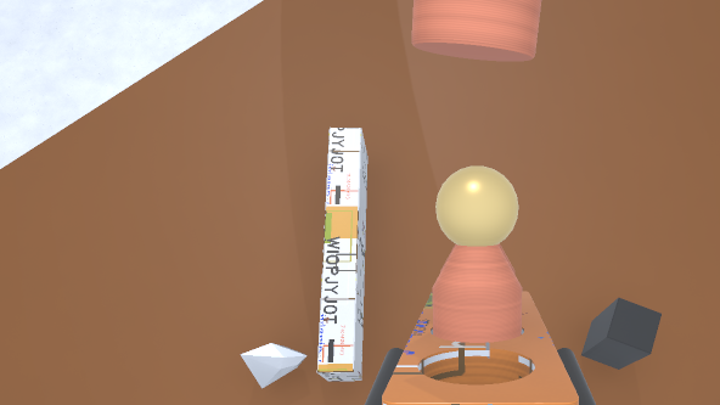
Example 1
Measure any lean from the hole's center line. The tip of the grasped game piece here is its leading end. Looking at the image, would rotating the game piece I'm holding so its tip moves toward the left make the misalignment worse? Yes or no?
Yes

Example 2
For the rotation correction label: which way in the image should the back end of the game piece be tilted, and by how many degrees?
Left, 5°

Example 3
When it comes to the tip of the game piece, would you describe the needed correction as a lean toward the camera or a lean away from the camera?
Toward

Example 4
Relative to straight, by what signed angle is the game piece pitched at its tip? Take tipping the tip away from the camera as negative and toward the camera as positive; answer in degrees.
-7°
